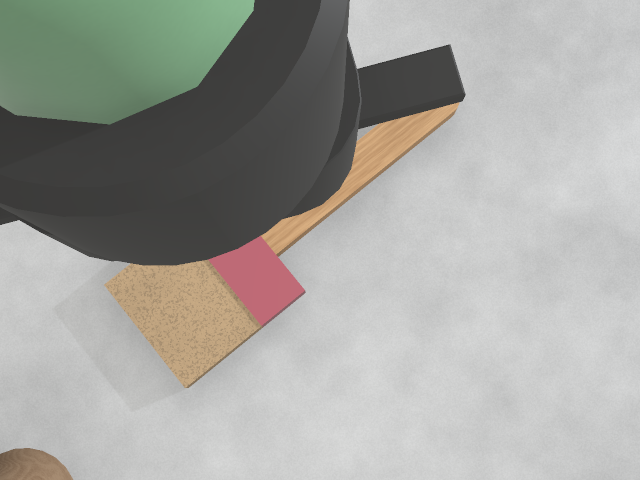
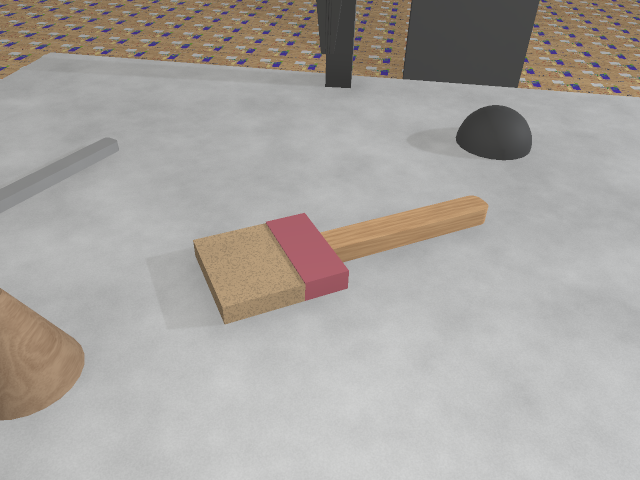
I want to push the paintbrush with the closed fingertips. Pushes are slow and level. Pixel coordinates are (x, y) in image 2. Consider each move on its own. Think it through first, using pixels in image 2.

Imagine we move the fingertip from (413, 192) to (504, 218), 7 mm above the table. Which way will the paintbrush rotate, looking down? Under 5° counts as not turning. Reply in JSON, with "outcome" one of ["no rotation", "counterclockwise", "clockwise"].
Center of mass: (321, 249)
Looking along the push, its line passes 88 mm left of the center of mass.
Pushing on the left turns it clockwise.
Answer: {"outcome": "clockwise"}

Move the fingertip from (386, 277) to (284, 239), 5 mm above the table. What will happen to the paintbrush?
Center of mass: (321, 249)
Looking along the push, its line passes 2 mm left of the center of mass.
That leaves almost no lever to turn it.
Answer: It slides along with almost no turn.

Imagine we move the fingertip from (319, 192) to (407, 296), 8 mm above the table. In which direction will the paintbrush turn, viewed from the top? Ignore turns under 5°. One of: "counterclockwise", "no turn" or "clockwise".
Center of mass: (321, 249)
Looking along the push, its line passes 25 mm left of the center of mass.
Pushing on the left turns it clockwise.
Answer: clockwise
